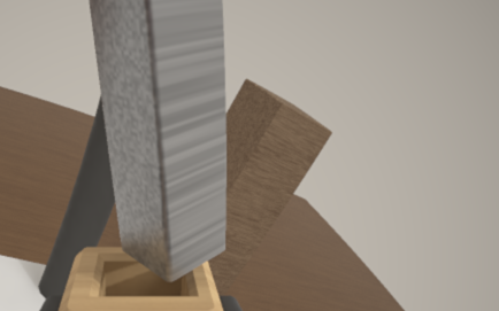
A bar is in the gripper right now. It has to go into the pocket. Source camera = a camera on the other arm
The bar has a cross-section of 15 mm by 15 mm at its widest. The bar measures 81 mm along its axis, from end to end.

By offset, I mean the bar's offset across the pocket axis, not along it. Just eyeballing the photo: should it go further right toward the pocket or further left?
It should go further left.
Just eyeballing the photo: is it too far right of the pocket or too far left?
It's too far right.
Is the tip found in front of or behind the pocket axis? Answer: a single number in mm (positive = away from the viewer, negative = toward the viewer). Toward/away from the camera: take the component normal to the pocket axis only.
1
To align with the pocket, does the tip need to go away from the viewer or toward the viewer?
toward
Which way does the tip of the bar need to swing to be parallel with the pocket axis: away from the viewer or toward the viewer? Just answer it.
toward
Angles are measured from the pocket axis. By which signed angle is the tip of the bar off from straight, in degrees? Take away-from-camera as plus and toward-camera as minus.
+12°
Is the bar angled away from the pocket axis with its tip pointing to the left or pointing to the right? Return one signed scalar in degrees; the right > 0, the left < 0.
5
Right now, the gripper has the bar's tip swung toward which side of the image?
Right
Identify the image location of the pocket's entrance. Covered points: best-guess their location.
(143,272)
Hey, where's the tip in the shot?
(173,248)
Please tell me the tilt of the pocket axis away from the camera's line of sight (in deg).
64 degrees
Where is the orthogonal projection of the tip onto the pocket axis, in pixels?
(143,250)
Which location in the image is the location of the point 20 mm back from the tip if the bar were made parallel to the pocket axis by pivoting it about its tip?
(175,147)
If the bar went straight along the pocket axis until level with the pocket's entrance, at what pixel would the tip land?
(172,270)
